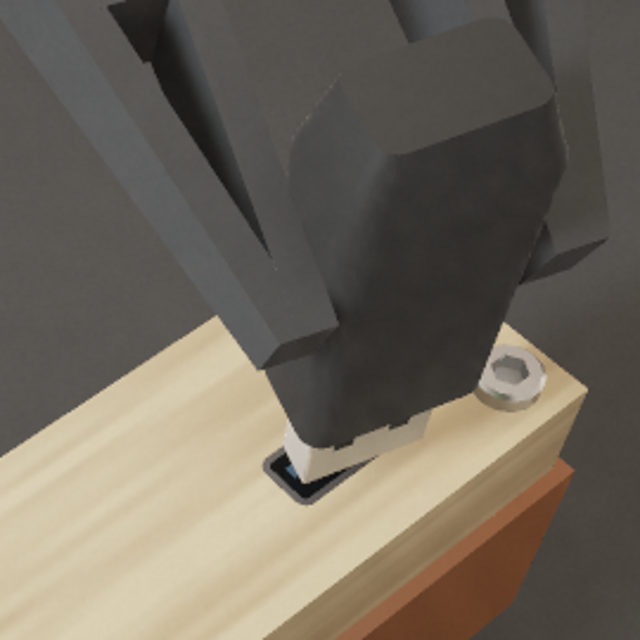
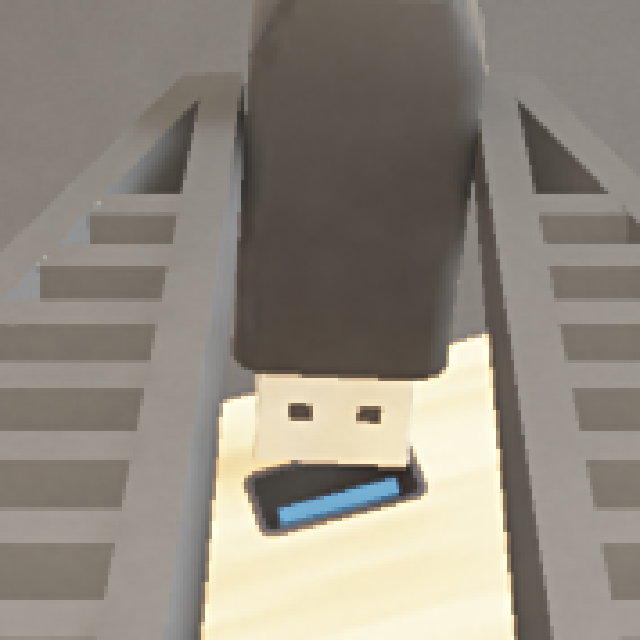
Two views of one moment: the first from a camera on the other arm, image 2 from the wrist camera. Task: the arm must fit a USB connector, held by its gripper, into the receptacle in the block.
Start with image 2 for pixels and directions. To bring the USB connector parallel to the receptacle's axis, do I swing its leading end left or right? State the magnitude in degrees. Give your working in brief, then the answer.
Leading end at [330, 443]
30 mm back along its center line: [357, 152]
If it were straight, that would be at [327, 186]
The difference has a component of 30.3 px right
At about 14.04 px/mm, that's 30.3 / 14.04 = 2.2 mm
Its upper end leans asin(2.2 / 30) = 4° that way, so its leading end points left
Answer: right, 4°

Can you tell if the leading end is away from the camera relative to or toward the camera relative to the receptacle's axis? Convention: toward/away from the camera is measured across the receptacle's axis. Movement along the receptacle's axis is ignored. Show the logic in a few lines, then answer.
Image 2: leading end at [330, 443], receptacle at [335, 485]
Image 1: leading end at [352, 441], receptacle at [335, 447]
Let g be the gap along the axis, d the offset away from image 2's camera, and s the offset to the right in image 2
s ≈ -0.4 mm
In image 2 it looks 3.3 mm out along the axis: 0.58 g + 0.81 d = 3.3
In image 1 it looks 0.8 mm out along the axis: 0.59 g - 0.65 d - 0.48 s = 0.8
Solving: g = 3.1 mm, d = 1.9 mm
Answer: away

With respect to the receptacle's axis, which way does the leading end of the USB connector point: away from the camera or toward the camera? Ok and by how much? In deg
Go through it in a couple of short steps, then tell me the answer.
Leading end at [330, 443]
30 mm back along its center line: [357, 152]
If it were straight, that would be at [327, 186]
The difference has a component of 36.6 px away from the camera
At about 10.4 px/mm, that's 36.6 / 10.4 = 3.5 mm
Its upper end leans asin(3.5 / 30) = 7° that way, so its leading end points toward the camera
Answer: toward, 7°

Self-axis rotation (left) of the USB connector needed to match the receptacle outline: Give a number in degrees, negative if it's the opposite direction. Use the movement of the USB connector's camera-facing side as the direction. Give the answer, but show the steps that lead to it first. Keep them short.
Across its leading end, its midline runs from [254, 439] to [406, 446]
Matched to the receptacle, that would run from [257, 457] to [402, 429]
So it's rolled about 18° left
Answer: -18

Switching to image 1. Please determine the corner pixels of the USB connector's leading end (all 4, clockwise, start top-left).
[281, 444], [401, 399], [423, 439], [302, 485]

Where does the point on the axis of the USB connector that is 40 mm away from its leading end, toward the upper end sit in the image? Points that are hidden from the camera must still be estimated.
[427, 154]

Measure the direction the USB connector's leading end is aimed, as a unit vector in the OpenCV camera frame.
[0.03, 0.39, 0.92]

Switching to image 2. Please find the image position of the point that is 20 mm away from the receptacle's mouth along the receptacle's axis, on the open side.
[334, 324]

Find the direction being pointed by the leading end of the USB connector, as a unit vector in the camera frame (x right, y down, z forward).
[-0.07, 0.81, 0.58]

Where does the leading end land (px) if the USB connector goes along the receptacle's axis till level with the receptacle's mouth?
[330, 466]

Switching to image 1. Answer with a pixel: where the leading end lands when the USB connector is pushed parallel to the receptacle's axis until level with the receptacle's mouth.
[348, 461]

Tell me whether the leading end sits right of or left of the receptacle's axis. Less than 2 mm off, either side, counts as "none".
none
